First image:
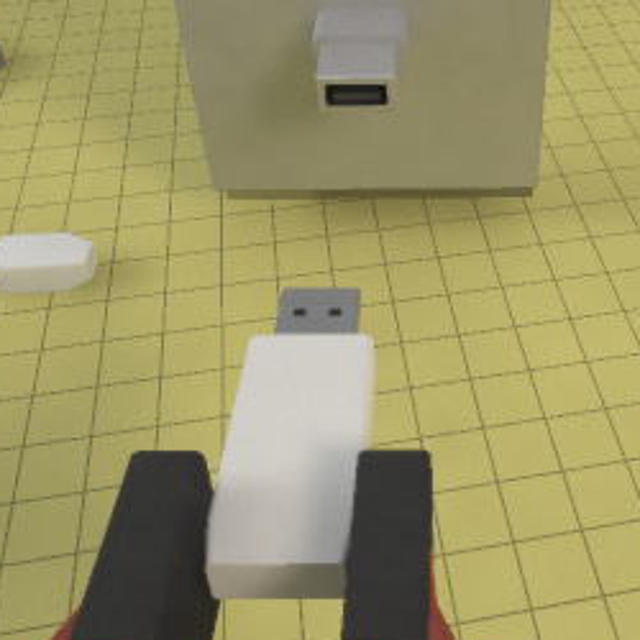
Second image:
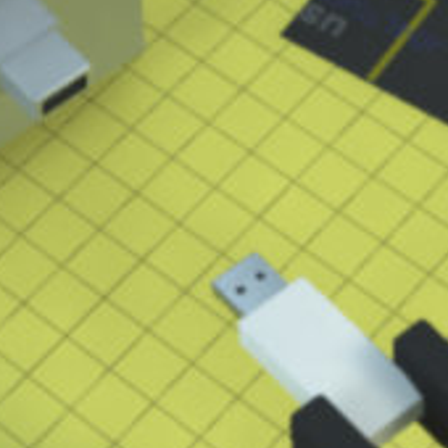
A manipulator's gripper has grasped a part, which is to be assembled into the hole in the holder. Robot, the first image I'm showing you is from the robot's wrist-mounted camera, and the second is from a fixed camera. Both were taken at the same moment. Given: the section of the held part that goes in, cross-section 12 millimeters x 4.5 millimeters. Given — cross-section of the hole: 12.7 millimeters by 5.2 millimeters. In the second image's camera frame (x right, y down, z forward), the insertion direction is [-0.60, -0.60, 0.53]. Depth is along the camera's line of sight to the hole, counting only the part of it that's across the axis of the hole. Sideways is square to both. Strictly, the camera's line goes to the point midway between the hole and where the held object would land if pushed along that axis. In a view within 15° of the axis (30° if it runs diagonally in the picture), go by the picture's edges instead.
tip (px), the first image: (322, 298)
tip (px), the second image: (233, 272)
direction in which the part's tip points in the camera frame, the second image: [-0.59, -0.56, 0.58]
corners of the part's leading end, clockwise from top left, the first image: (282, 287), (360, 287), (361, 308), (285, 309)
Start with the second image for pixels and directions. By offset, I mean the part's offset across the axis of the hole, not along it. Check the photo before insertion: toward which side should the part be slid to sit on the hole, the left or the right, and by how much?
The right, 1 mm
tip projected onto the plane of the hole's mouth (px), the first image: (348, 91)
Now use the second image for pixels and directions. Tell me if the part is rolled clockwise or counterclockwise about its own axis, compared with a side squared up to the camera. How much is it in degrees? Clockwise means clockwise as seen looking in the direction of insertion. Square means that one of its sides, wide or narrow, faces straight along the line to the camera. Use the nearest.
22° clockwise
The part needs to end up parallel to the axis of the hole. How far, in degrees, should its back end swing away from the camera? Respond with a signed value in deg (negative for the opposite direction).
4
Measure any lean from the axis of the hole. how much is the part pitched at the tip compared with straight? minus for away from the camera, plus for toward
-4°
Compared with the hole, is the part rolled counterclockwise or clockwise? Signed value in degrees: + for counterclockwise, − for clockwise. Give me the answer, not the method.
0
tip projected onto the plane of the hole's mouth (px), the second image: (59, 95)
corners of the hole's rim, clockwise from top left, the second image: (41, 102), (86, 72), (87, 86), (42, 116)
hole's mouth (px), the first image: (356, 94)
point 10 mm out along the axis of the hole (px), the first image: (352, 122)
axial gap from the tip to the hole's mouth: 59 mm
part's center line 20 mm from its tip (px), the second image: (296, 333)
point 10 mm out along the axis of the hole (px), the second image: (92, 122)
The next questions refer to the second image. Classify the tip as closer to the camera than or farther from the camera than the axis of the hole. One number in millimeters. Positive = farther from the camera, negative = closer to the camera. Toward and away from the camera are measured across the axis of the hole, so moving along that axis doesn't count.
-1
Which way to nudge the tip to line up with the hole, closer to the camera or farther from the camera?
farther
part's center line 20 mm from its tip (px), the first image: (307, 393)
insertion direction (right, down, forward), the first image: [-0.02, -0.64, 0.77]
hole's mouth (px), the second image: (64, 94)
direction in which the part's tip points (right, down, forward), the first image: [-0.01, -0.59, 0.81]
